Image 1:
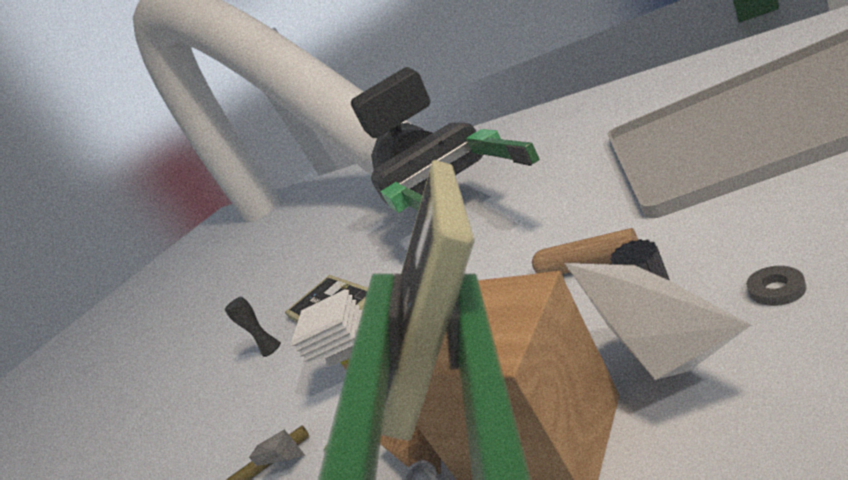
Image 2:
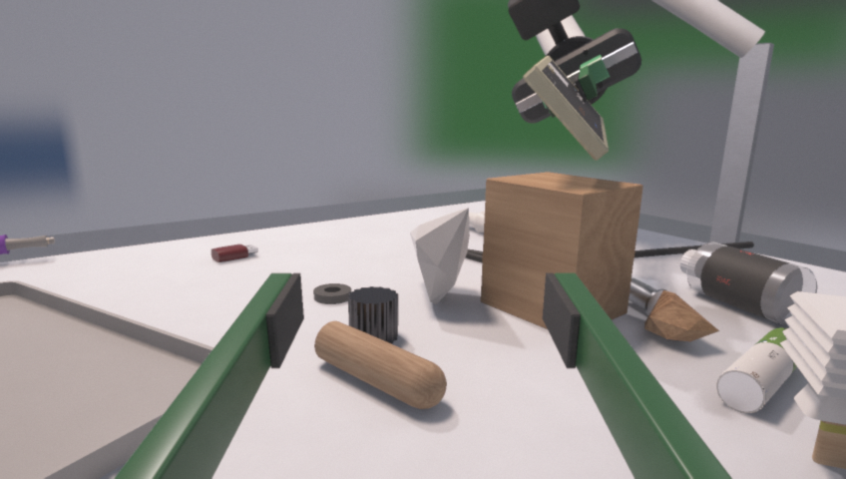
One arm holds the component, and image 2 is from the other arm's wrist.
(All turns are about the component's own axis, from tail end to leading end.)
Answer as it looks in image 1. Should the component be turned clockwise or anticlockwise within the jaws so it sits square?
Anticlockwise
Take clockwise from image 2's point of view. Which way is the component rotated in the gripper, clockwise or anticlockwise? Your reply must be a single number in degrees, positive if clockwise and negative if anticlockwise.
-15
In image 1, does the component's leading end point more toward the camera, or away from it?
Away
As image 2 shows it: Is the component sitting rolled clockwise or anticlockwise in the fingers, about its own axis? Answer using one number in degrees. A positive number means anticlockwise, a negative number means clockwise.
15
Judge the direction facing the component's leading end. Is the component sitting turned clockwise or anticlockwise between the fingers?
Anticlockwise
